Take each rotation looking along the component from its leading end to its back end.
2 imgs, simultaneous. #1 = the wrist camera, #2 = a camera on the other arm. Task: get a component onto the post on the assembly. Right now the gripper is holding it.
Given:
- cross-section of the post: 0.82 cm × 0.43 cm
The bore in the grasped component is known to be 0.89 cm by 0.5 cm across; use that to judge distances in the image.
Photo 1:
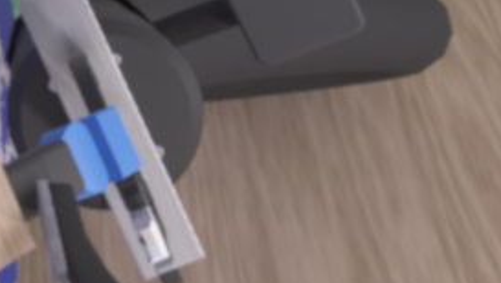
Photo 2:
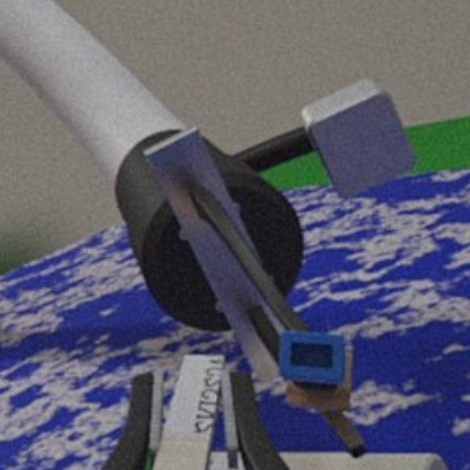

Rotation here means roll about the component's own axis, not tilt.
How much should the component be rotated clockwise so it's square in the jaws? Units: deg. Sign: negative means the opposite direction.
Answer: -28.5
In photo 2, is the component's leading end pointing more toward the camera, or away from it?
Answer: toward
